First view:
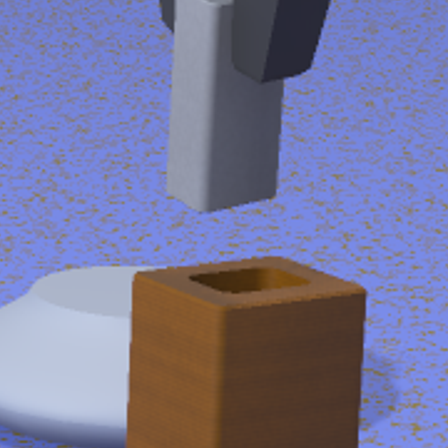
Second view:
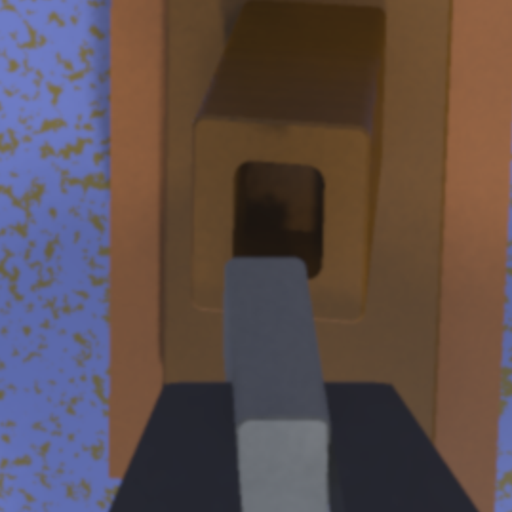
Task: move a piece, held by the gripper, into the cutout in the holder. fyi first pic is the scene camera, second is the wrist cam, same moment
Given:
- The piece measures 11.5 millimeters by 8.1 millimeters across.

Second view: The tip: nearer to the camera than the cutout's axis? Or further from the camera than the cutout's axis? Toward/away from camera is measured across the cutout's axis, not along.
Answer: further
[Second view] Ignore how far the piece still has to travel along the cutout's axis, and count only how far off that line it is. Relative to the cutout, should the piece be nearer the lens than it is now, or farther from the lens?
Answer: Nearer
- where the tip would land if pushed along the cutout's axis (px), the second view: [275, 261]
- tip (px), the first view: [221, 194]
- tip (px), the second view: [264, 306]
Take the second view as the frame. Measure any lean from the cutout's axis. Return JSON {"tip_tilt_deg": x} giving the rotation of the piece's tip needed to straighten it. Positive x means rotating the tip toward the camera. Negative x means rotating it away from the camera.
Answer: {"tip_tilt_deg": -4}
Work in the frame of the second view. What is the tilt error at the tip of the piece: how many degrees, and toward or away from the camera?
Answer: 4° toward the camera
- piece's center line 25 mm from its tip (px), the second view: [281, 466]
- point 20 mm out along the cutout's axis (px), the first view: [257, 115]
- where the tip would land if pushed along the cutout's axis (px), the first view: [216, 283]
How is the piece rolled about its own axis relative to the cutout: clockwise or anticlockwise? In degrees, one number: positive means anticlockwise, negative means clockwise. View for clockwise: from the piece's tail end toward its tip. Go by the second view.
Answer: 0
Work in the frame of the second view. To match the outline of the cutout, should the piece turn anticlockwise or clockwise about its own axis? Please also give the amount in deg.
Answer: 0 deg
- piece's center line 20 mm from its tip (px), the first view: [230, 36]
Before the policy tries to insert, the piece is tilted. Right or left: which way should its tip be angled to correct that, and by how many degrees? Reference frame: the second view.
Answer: Right, 11 degrees
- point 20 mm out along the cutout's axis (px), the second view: [257, 305]
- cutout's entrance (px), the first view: [249, 279]
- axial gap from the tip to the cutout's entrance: 10.9 mm
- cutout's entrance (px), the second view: [278, 220]
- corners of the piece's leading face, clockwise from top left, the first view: [161, 190], [241, 172], [280, 197], [200, 215]
